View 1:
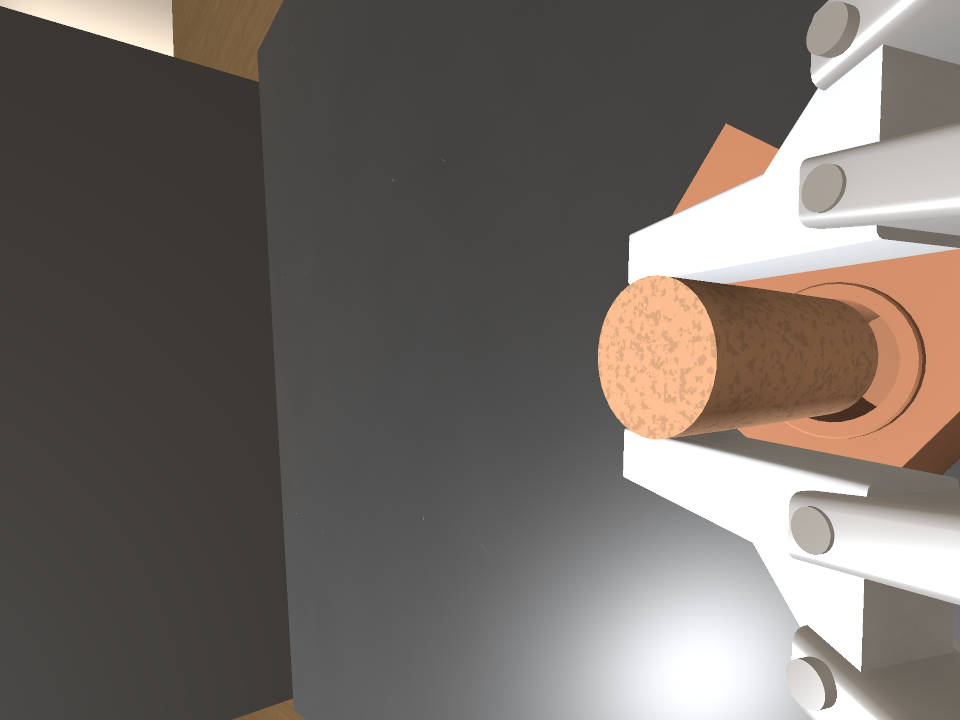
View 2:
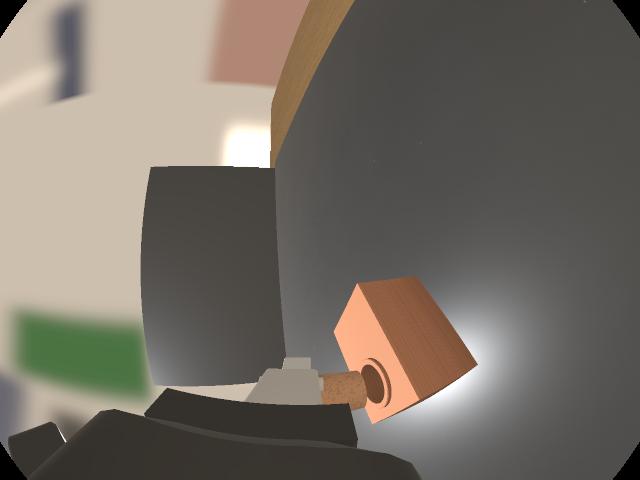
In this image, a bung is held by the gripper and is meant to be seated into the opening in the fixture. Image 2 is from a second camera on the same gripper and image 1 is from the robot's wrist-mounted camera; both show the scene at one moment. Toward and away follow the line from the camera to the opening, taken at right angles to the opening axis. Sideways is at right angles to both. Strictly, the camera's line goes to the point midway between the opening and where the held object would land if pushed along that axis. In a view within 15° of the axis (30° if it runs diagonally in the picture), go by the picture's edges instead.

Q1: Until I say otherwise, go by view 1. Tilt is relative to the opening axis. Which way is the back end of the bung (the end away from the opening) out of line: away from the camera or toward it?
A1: Away from the camera

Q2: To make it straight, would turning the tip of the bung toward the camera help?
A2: No

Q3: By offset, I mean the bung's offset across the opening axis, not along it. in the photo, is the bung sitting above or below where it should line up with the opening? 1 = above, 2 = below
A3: 1

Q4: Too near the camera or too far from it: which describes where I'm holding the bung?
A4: Too near the camera.

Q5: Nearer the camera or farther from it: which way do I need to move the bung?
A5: Farther from it.

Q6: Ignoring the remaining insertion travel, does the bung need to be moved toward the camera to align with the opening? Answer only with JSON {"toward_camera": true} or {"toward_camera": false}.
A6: {"toward_camera": false}
